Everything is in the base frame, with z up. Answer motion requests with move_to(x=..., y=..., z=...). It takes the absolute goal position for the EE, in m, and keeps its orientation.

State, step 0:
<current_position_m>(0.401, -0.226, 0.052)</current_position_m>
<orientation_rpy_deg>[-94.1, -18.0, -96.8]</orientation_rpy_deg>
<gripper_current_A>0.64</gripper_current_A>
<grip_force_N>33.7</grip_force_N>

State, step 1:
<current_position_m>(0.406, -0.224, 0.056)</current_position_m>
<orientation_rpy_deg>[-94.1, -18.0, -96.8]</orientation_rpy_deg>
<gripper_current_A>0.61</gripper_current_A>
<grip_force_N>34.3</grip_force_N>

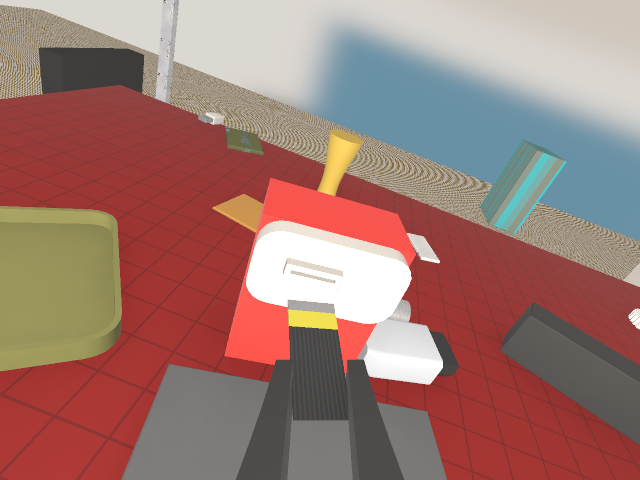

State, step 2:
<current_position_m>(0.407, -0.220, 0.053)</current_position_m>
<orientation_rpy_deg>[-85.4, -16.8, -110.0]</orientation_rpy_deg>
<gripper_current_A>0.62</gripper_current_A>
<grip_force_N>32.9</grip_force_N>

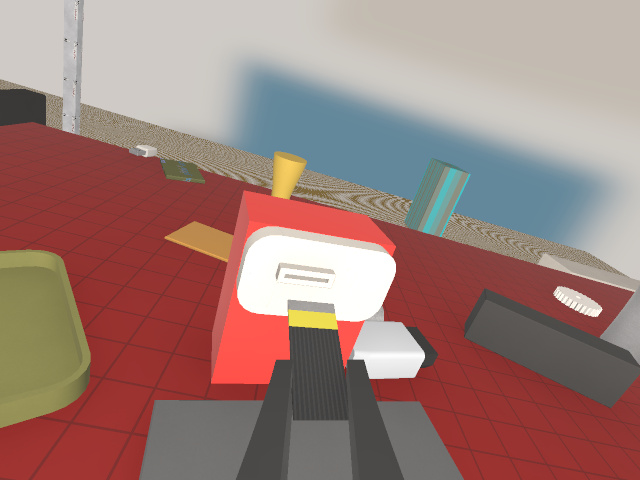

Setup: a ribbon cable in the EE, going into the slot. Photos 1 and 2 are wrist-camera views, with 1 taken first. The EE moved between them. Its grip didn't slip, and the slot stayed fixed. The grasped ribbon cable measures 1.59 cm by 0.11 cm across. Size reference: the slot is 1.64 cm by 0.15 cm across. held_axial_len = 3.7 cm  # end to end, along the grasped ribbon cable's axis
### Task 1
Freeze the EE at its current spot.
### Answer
move_to(x=0.407, y=-0.220, z=0.053)
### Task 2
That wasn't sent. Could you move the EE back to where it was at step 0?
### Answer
move_to(x=0.401, y=-0.226, z=0.052)
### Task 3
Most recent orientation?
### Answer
[-85.4, -16.8, -110.0]
